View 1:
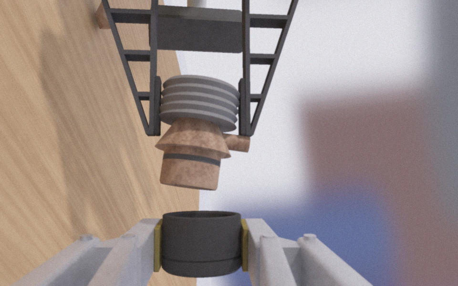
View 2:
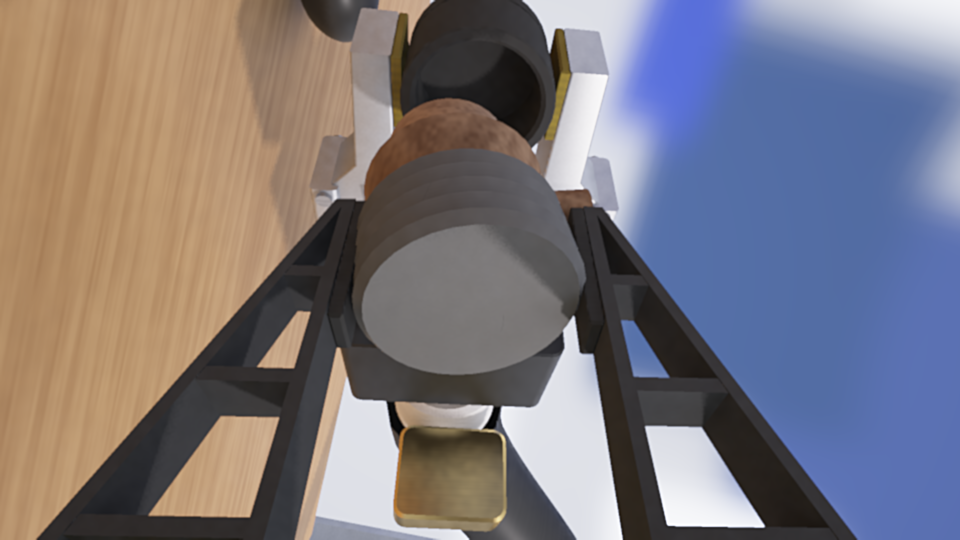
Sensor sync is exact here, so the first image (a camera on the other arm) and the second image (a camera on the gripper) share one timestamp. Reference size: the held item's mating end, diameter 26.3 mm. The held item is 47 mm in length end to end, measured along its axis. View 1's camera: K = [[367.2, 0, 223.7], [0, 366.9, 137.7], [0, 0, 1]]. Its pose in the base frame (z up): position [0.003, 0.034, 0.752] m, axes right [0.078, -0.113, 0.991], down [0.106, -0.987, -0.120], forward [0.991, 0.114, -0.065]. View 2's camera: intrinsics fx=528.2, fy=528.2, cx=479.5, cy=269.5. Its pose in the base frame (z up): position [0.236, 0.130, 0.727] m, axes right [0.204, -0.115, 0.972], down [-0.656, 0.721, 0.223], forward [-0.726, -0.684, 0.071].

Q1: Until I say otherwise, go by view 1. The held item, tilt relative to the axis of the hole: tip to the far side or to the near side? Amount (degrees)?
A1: 4 deg to the near side

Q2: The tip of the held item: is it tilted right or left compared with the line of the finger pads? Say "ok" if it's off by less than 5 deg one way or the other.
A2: Left

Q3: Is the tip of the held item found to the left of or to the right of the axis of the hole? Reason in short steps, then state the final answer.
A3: Tip at [188, 187], hole at [201, 213]
Gap along the axis ≈ 12.4 mm
Pushed straight in, it lands at [188, 215]
Its miss has a component of 14.0 px left
Scale that way ≈ 2.22 px/mm
Offset = 14.0 / 2.22 = 6.3 mm
=> Left

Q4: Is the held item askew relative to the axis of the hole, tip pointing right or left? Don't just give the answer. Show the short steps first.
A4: Tip at [188, 187]
30 mm back along its center line: [197, 122]
If it were straight, that would be at [188, 121]
The difference has a component of 8.5 px right
At about 2.17 px/mm, that's 8.5 / 2.17 = 3.9 mm
Its rear end leans asin(3.9 / 30) = 7° that way, so its tip points left
=> Left

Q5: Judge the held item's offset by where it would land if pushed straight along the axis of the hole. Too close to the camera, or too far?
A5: Too close.

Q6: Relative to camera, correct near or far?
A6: Far
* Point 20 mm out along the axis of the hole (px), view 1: [202, 170]
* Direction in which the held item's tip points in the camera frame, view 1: [-0.12, 0.97, -0.19]
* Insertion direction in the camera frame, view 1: [0.00, 0.99, -0.11]
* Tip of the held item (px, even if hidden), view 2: [447, 152]
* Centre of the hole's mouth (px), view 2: [477, 105]
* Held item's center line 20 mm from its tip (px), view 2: [456, 206]
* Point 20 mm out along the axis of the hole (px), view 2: [476, 157]
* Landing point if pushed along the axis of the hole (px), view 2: [450, 121]

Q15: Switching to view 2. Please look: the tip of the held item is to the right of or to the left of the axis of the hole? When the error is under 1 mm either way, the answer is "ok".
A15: Left

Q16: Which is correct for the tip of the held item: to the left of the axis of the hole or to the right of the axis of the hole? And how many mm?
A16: 6.2 mm left
